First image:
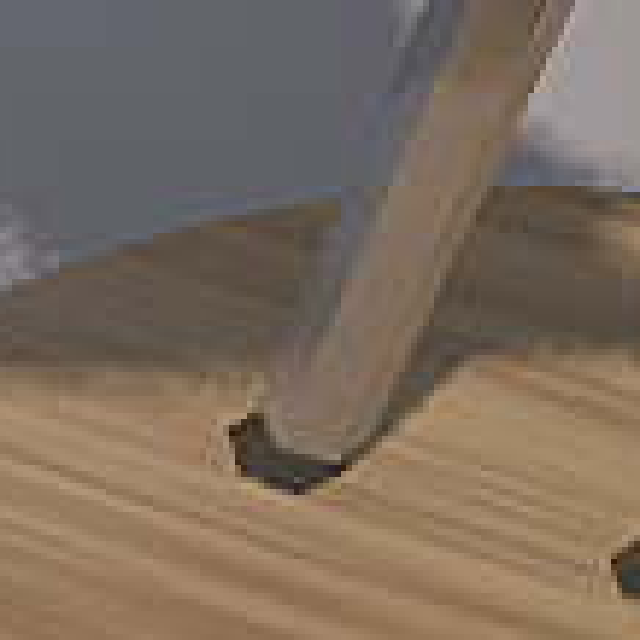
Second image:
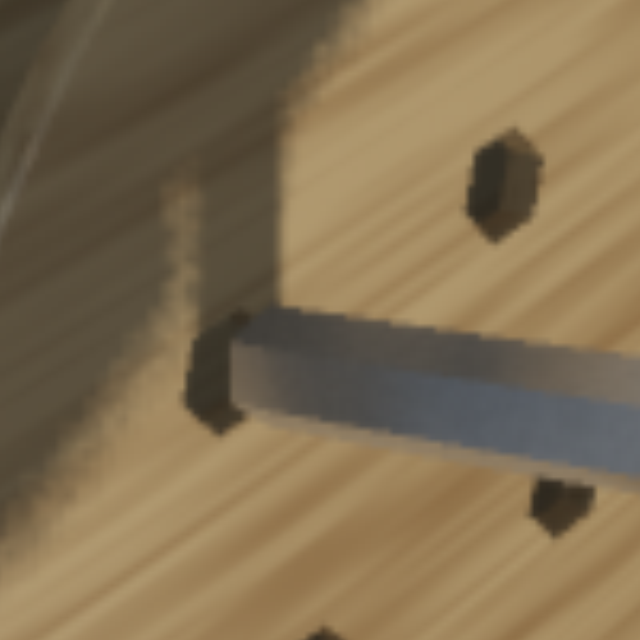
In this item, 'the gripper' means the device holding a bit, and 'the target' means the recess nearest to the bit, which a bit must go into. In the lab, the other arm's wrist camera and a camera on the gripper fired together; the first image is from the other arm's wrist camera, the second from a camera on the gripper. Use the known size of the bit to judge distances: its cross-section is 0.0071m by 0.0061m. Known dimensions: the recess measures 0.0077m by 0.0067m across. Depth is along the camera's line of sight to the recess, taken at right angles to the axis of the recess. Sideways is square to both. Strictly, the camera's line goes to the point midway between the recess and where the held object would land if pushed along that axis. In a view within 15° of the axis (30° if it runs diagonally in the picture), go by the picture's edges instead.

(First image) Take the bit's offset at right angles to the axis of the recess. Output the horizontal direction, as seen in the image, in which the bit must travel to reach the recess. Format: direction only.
left
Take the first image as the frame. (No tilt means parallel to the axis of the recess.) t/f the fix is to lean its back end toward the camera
true
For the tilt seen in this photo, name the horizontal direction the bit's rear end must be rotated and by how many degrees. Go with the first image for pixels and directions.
Left, 5°
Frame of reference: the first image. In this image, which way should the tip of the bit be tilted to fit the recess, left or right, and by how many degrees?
Right, 5 degrees
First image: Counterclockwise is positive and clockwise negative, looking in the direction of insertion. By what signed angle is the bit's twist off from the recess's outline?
+8°
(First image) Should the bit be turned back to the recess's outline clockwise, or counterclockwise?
clockwise
